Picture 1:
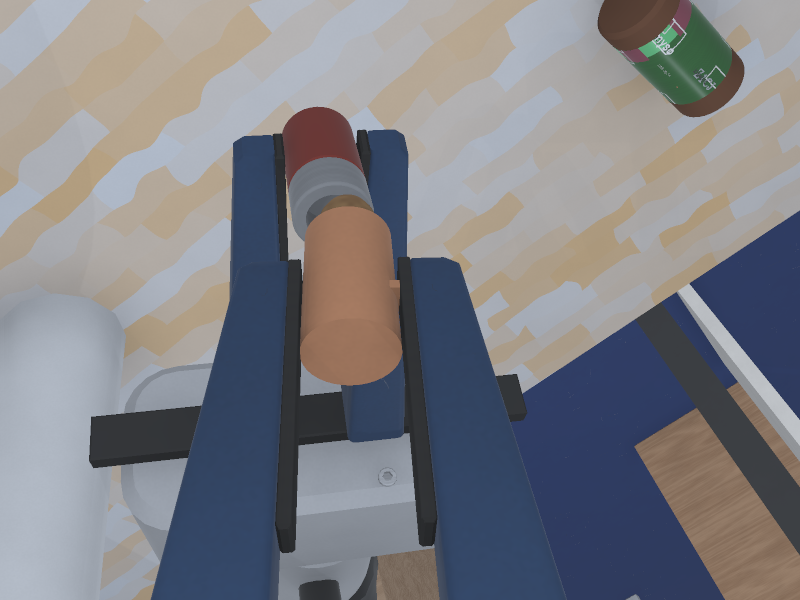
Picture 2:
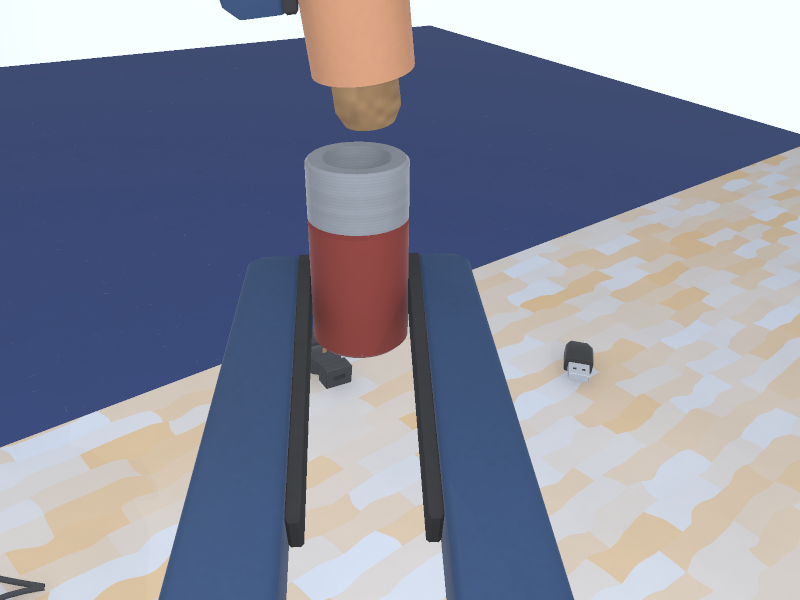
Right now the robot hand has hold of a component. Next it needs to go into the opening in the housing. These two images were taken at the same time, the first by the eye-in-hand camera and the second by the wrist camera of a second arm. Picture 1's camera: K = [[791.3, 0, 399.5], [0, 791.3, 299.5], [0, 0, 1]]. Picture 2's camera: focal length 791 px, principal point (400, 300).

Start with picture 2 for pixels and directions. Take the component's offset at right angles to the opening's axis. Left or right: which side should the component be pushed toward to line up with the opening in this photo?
left

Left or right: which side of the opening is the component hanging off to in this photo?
right

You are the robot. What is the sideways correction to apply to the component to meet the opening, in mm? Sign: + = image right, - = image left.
-1.5 mm

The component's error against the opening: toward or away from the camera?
Away

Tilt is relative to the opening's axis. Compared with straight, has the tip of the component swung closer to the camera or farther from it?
farther

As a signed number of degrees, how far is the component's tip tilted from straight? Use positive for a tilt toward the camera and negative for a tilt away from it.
-5°

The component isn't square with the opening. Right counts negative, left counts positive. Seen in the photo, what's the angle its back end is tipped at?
6°

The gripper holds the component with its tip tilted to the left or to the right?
The tip is tilted to the right.

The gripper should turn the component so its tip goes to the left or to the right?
So the tip goes to the left.
